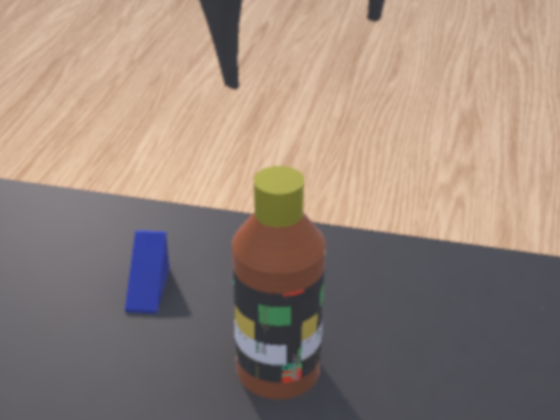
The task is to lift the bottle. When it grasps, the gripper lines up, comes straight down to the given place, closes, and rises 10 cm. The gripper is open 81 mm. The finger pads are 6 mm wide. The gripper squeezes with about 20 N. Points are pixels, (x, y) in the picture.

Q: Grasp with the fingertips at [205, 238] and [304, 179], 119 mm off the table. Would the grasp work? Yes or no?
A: No
